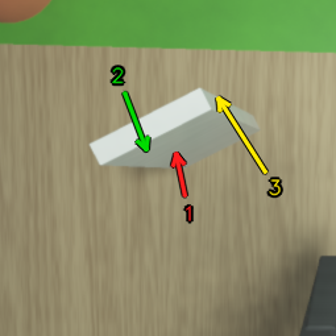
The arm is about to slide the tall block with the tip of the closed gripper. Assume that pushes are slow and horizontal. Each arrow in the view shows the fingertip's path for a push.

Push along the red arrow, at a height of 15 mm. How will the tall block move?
It slides, and turns clockwise by about 20° (seen from above).
